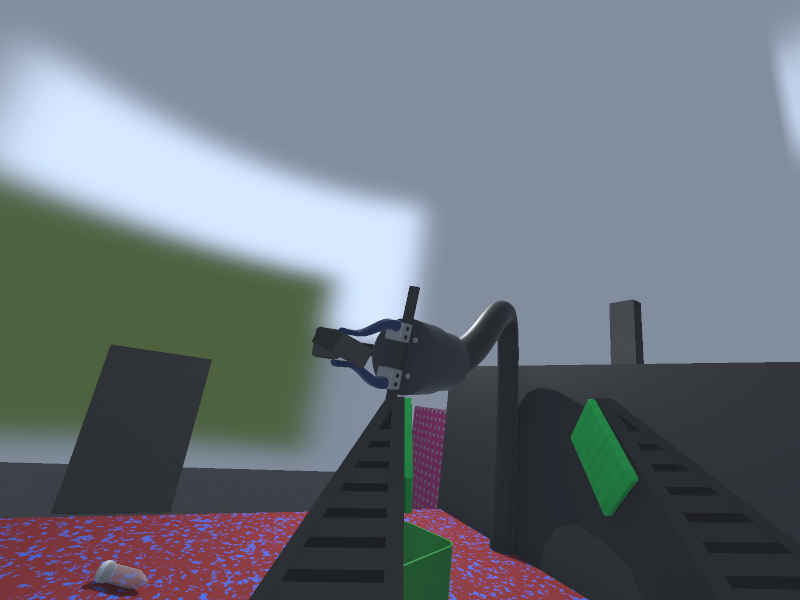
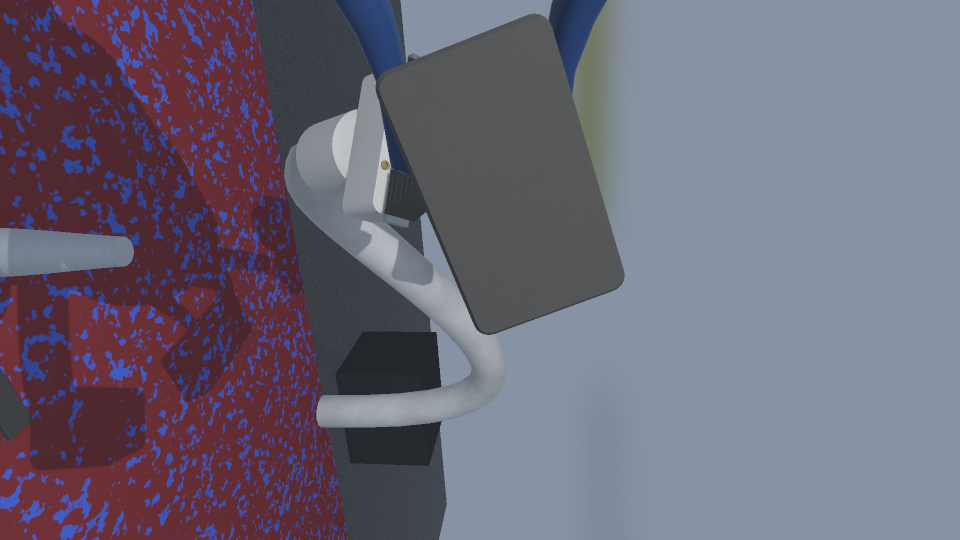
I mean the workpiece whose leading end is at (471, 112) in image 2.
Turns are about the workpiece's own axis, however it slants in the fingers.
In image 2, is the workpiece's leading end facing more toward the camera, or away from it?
away
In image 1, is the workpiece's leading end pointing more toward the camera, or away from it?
toward
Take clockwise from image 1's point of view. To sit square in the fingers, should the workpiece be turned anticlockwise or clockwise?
anticlockwise
